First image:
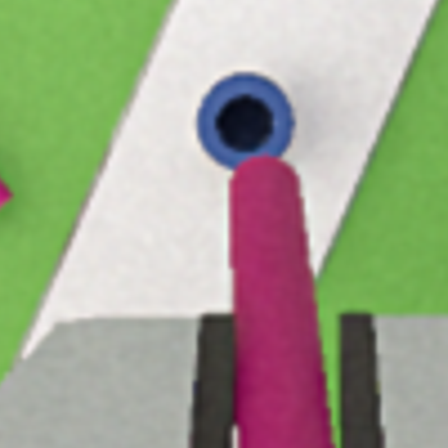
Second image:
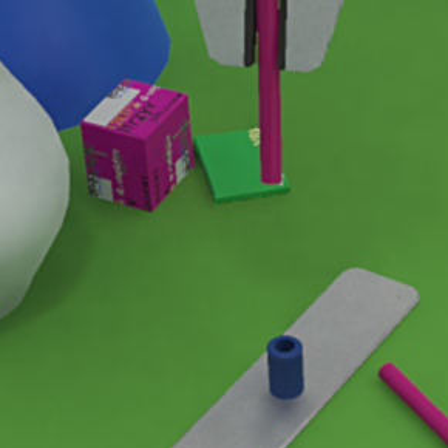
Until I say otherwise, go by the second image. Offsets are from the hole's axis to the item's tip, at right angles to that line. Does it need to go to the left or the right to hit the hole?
right
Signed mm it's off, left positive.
1.1 mm
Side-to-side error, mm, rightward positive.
-1.1 mm
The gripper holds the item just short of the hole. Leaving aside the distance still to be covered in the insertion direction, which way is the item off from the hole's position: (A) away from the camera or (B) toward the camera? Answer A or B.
A
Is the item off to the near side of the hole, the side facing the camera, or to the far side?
far
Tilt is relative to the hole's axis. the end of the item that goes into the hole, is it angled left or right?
left
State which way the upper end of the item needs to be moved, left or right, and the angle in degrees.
Left, 2 degrees
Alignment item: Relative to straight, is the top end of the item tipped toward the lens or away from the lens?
The top end is tipped 16° away from the lens.
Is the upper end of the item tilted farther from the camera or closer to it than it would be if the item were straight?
farther
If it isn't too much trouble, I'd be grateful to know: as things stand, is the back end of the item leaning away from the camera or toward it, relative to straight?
Away
